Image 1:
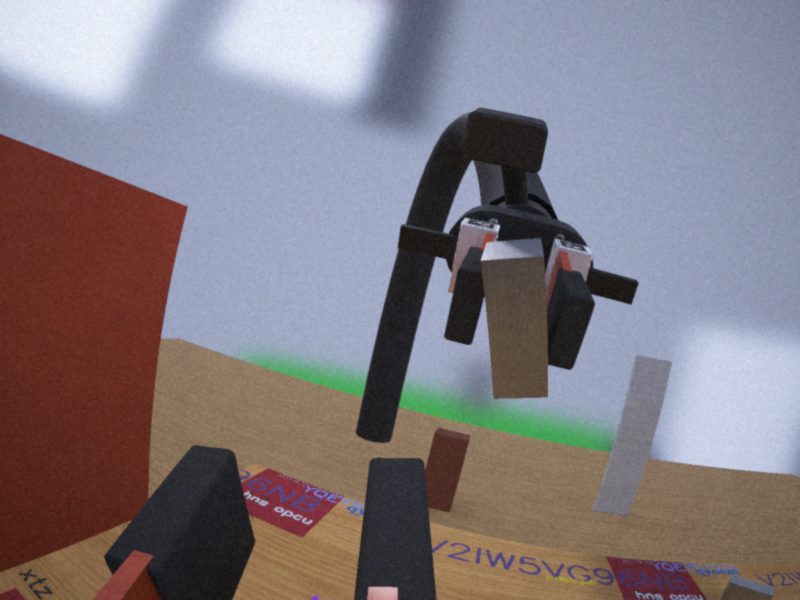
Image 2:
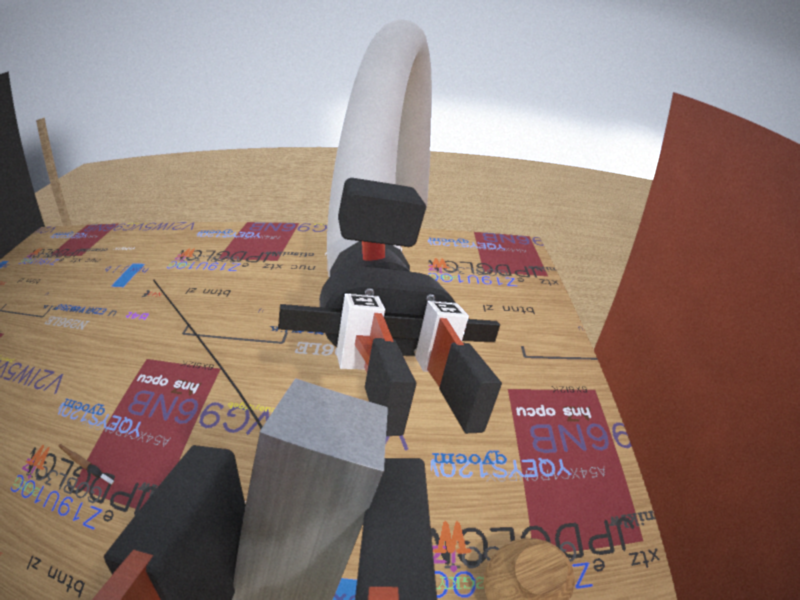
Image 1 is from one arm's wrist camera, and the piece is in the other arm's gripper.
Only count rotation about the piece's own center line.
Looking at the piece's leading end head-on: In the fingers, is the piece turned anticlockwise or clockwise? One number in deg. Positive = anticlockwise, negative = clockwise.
+18
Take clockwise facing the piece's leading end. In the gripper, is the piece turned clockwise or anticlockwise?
anticlockwise
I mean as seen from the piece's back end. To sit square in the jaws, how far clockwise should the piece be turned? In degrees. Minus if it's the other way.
-18
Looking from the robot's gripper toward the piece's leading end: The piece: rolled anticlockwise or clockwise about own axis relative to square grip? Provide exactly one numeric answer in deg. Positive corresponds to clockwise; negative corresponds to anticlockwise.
+18
